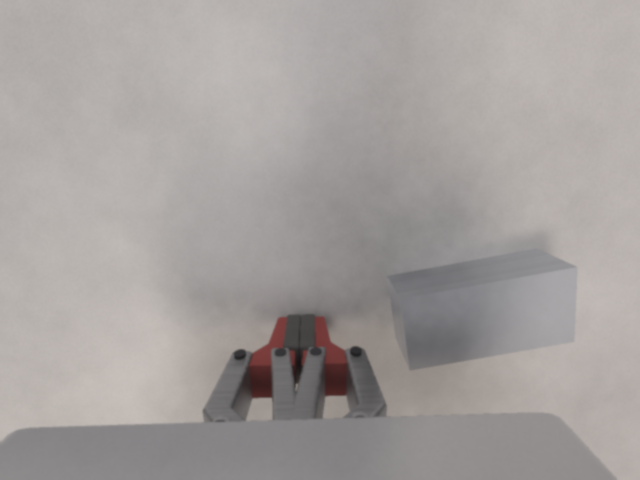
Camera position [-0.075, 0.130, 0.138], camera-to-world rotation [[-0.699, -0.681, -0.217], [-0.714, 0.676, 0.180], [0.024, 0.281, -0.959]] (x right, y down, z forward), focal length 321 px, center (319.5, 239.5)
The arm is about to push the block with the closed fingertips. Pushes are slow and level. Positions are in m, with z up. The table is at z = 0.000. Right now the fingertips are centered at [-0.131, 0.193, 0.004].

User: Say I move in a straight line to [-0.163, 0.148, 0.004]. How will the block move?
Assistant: It slides along with almost no turn.

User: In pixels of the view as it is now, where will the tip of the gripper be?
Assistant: [417, 312]

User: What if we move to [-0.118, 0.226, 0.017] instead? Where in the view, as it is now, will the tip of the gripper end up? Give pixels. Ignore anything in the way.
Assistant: [227, 374]

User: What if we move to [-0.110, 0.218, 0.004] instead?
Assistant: [232, 335]
